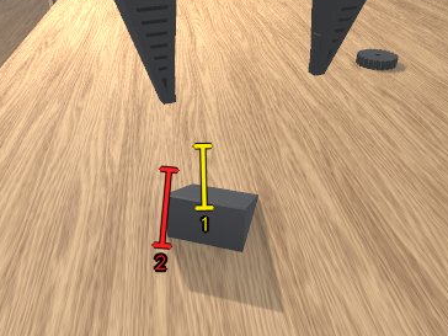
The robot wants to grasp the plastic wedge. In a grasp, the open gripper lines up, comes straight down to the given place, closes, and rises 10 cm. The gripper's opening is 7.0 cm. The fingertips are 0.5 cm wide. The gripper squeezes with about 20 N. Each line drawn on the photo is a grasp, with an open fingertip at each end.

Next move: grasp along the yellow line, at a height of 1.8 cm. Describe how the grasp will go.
A finger hits the plastic wedge on the way in.
